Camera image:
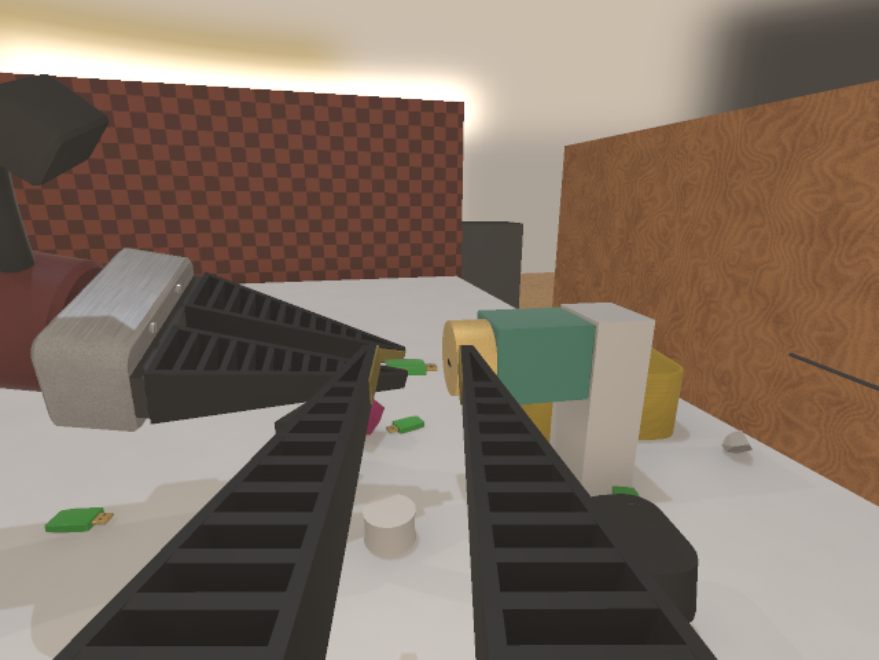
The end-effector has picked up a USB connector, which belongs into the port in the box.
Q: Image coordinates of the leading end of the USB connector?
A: (436, 367)
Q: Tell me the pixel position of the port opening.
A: (449, 362)
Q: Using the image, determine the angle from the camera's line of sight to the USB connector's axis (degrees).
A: 78.1 degrees
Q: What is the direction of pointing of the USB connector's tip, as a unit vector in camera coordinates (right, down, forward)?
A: [0.97, 0.02, 0.22]
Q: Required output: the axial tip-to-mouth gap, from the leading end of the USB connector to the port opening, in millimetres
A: 7.4 mm
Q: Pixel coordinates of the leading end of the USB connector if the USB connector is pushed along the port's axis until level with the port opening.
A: (448, 366)
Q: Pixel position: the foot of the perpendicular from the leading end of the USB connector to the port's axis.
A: (436, 363)
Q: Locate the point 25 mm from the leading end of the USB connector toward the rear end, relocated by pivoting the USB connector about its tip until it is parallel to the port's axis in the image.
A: (393, 370)
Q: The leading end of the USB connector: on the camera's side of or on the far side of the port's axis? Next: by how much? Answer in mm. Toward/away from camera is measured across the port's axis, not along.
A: Hard to tell from this view: probably between 6.0 mm to the camera's side and 11.0 mm to the far side. I'd look again from closer, or from another side.
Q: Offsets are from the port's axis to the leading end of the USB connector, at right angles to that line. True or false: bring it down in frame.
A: False
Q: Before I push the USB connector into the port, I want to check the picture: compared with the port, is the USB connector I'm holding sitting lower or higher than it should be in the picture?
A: lower
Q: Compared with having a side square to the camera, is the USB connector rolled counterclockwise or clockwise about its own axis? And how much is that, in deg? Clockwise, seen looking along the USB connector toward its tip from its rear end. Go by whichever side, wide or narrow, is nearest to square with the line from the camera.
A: Unclear from this view: probably between 32.0 degrees clockwise and 12.0 degrees counterclockwise. I'd look again from closer, or from another side.
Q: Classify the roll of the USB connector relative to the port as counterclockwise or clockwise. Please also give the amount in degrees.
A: Can't tell exactly from this view: somewhere between 27.0 degrees clockwise and 18.0 degrees counterclockwise. A closer look or another angle would help.
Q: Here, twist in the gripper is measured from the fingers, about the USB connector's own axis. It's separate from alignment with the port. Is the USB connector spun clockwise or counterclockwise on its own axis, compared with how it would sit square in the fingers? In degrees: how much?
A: Can't tell exactly from this view: somewhere between 5.0 degrees counterclockwise and 50.0 degrees counterclockwise. I'd look again from closer, or from another side.
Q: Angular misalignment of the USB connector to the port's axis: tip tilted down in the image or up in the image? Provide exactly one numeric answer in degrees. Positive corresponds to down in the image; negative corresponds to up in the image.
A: 4.2
